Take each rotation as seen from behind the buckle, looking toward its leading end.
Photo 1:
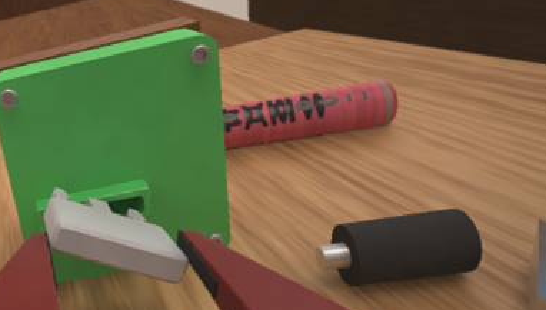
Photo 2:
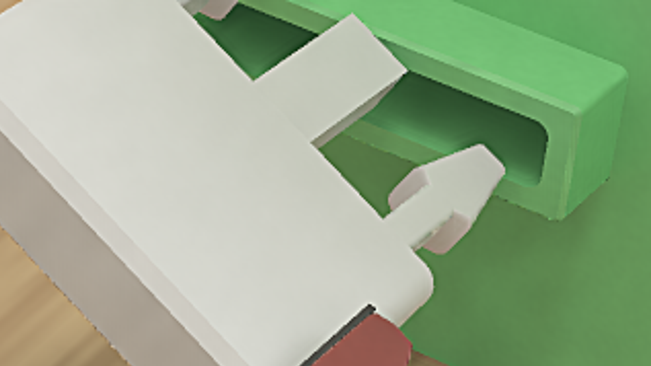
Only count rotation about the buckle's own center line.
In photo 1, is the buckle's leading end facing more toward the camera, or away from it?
Away
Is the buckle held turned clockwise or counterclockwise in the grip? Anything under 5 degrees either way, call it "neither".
Clockwise
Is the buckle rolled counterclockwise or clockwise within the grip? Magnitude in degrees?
Clockwise, 18 degrees
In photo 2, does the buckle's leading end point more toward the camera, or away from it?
Away
